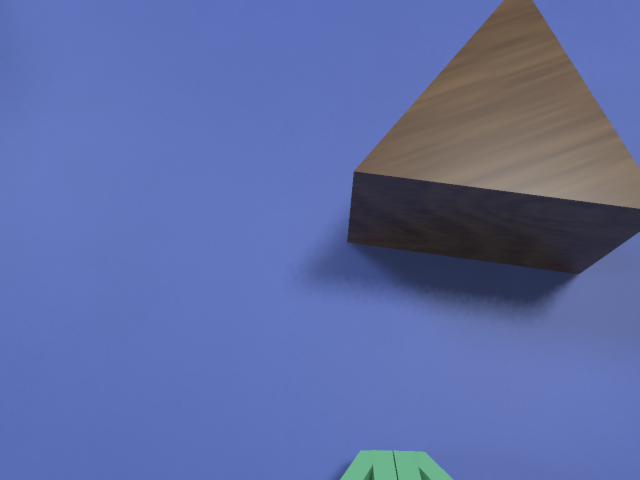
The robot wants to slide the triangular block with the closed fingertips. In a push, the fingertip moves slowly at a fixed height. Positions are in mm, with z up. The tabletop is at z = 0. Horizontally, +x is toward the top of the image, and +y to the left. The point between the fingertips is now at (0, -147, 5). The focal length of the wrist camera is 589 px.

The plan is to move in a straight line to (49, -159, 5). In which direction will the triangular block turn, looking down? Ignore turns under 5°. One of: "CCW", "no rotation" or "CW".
CW

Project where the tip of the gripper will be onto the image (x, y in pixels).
(443, 169)

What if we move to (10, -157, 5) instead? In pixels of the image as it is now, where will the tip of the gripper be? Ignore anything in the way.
(447, 391)

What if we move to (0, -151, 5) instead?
(416, 461)
